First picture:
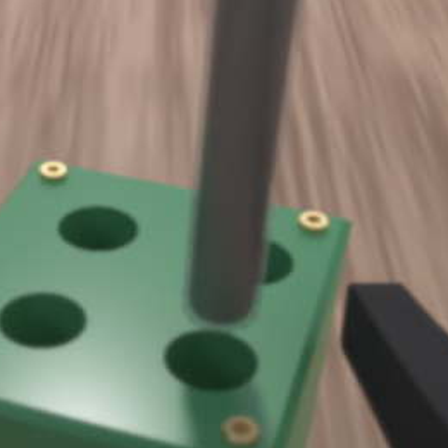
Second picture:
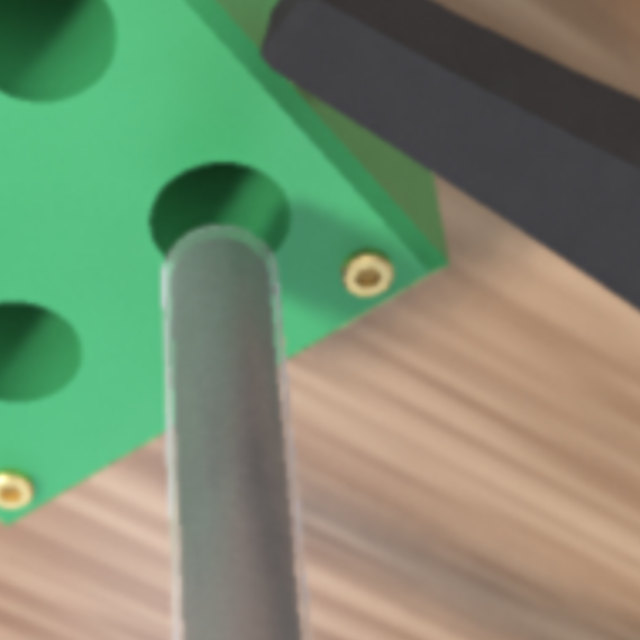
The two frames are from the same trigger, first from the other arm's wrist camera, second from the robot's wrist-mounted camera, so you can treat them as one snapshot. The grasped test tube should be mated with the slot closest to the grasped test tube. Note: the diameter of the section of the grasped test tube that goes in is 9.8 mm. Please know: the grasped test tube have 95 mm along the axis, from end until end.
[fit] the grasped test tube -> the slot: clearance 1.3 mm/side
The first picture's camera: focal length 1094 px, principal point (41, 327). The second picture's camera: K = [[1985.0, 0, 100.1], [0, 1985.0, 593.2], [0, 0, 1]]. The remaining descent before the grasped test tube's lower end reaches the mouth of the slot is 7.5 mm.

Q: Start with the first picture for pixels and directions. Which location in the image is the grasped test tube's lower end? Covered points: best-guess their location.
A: (219, 311)
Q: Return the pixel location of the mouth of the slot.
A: (210, 359)
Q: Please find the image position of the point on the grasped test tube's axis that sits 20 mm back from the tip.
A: (235, 177)
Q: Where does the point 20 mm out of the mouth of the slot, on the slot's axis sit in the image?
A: (225, 234)
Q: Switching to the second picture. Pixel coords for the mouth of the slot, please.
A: (219, 220)
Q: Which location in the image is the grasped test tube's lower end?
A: (218, 267)
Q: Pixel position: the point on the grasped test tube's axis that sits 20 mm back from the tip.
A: (229, 430)
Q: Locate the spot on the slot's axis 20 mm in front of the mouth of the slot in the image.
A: (229, 373)
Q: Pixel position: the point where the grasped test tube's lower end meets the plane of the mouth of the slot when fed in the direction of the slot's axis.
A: (215, 212)
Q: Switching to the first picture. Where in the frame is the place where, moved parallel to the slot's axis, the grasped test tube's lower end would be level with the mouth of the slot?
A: (214, 355)
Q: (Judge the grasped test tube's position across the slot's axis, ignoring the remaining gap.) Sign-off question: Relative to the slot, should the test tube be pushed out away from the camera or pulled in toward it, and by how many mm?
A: In toward the camera, 0.9 mm
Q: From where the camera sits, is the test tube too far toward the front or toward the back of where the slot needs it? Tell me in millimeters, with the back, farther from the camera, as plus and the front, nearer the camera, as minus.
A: +0.9 mm
